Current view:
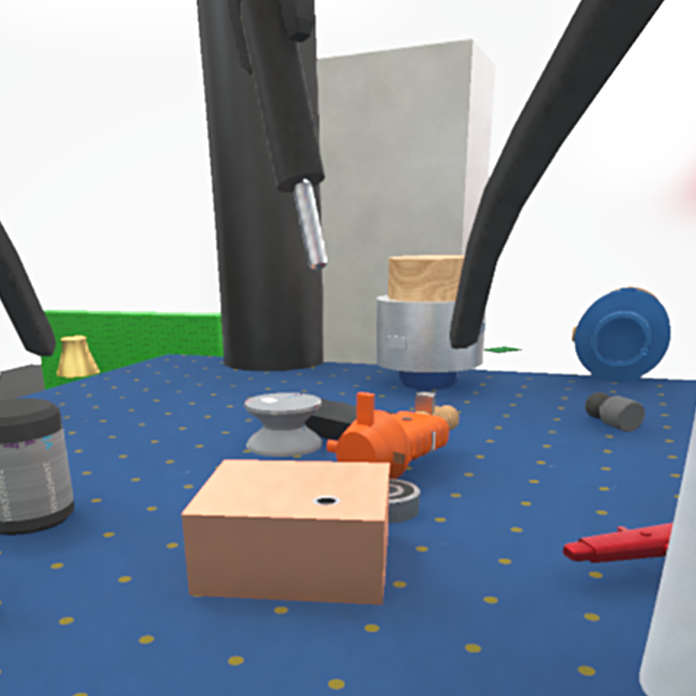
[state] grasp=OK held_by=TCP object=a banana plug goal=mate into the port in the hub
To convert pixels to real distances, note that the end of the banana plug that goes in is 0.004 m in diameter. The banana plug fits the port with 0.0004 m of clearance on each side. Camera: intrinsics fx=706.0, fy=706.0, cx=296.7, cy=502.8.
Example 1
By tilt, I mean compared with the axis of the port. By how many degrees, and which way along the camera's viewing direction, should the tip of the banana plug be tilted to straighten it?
14° away from the camera
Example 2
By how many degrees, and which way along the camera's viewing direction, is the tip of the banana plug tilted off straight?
14° toward the camera
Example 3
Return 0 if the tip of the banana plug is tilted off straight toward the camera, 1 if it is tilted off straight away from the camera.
0
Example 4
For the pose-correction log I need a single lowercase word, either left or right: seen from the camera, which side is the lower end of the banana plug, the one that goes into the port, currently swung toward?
right
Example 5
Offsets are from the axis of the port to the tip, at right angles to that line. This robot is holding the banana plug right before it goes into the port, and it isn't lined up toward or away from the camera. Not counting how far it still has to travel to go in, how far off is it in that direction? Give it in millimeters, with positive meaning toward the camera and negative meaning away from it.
-2 mm
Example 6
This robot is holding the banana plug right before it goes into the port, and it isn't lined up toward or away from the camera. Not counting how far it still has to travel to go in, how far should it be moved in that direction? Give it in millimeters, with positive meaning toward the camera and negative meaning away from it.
+2 mm
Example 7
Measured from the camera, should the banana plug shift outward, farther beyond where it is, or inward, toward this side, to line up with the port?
Inward
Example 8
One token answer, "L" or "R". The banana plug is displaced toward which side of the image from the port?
L
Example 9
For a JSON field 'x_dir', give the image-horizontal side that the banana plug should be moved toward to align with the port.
right
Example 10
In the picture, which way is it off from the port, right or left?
left
